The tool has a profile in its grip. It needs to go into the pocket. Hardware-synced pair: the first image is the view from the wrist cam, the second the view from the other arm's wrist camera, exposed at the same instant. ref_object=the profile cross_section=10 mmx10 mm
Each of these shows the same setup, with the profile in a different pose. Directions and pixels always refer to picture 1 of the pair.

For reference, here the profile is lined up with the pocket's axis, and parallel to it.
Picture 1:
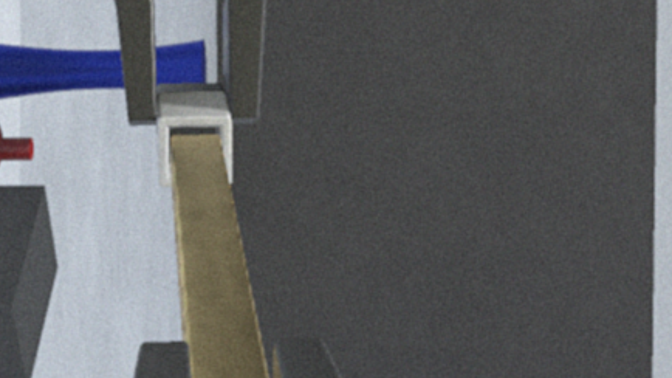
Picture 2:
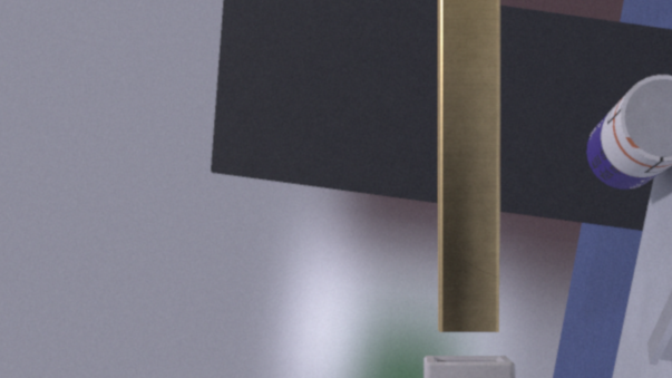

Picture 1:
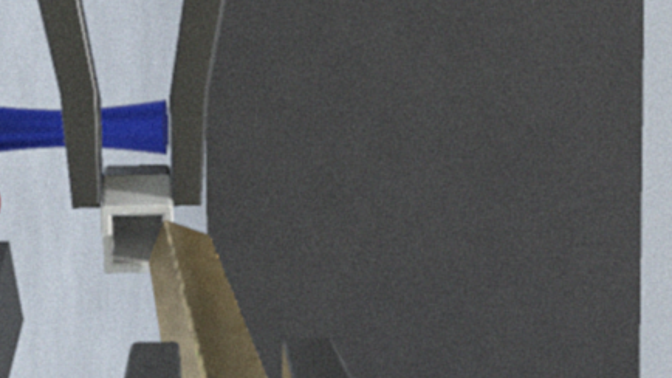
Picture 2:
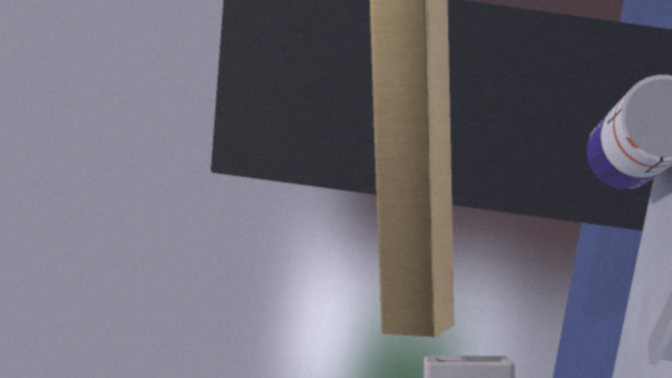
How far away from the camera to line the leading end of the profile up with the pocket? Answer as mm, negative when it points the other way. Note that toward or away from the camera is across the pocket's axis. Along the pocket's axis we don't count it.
-0.6
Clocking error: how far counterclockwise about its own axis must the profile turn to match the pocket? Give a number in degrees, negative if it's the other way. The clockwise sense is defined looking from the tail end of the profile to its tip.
21.3
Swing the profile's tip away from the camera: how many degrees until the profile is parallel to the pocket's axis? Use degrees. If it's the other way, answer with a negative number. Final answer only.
-9.2
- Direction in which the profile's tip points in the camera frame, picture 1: [-0.03, -0.18, 0.98]

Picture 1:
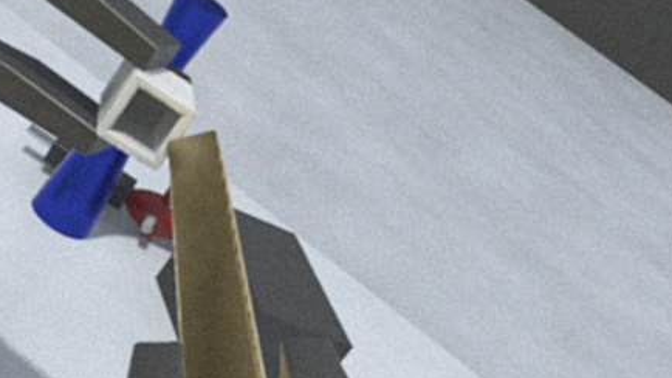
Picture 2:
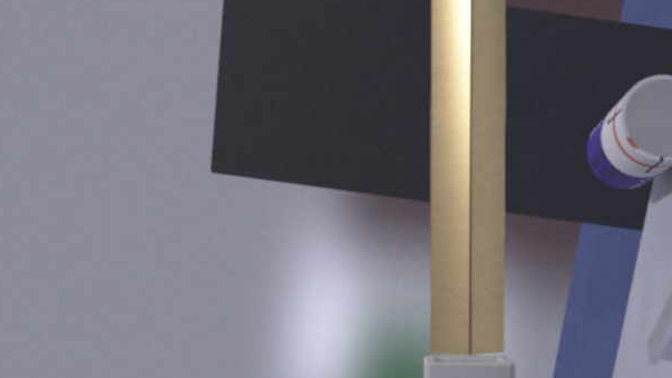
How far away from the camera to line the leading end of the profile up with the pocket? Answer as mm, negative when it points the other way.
-8.1
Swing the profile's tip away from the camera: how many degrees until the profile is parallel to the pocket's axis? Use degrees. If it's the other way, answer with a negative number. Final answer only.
0.1
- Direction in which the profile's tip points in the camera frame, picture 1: [0.00, -0.34, 0.94]

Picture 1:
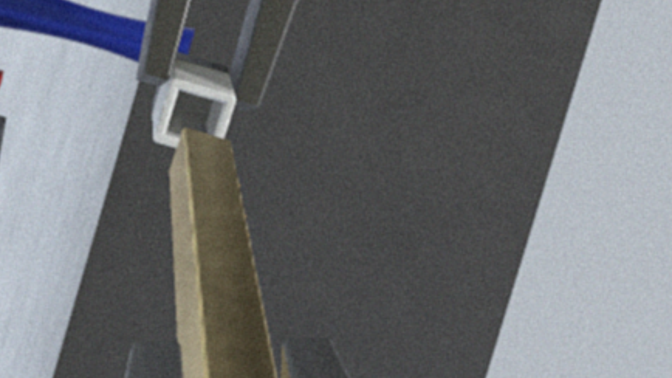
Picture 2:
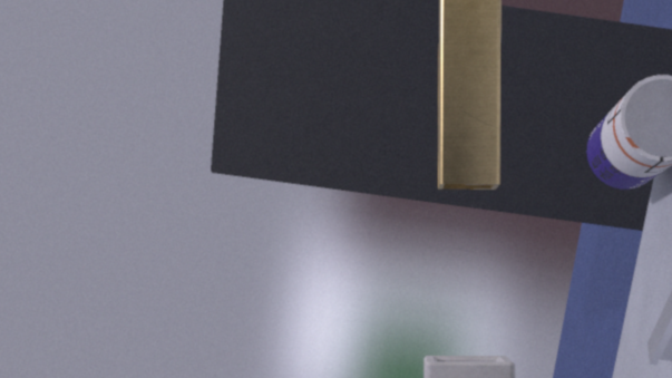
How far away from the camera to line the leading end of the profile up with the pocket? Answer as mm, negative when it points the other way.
0.1
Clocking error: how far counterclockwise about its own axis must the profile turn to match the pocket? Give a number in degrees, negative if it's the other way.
0.0
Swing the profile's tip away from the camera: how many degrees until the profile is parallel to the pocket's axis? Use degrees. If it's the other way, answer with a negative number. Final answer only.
0.2
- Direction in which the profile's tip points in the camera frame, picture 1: [0.00, -0.34, 0.94]
